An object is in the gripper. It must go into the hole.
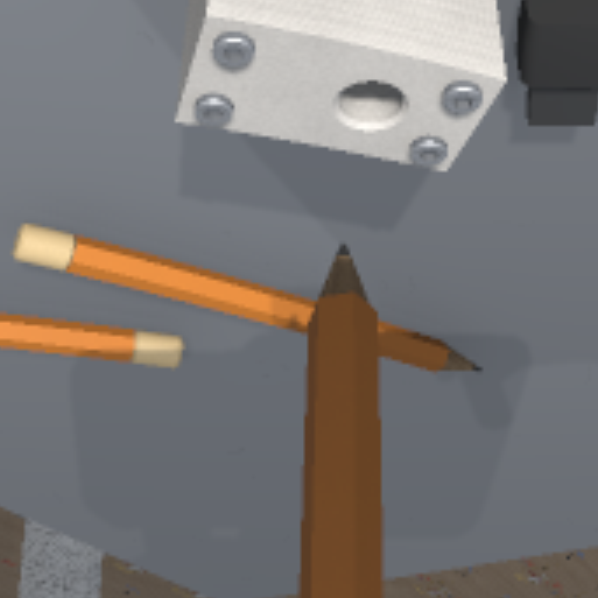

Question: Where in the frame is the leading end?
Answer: (343, 246)
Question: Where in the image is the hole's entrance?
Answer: (370, 106)
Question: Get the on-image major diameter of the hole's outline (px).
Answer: 65
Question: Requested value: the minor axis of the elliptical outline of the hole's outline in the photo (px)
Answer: 42
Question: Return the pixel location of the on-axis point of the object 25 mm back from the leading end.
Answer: (342, 363)
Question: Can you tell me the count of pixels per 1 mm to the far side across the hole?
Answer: 4.0
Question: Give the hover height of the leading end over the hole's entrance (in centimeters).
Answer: 2.9
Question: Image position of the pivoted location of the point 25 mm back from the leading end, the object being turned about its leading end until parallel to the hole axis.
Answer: (344, 390)
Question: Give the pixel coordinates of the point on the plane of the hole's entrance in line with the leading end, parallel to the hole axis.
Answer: (342, 108)
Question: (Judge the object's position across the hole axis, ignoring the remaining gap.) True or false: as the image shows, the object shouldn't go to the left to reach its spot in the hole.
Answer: True
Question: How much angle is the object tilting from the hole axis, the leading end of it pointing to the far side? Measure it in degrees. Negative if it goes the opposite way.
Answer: 15
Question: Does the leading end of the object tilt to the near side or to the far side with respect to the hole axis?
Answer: Far side
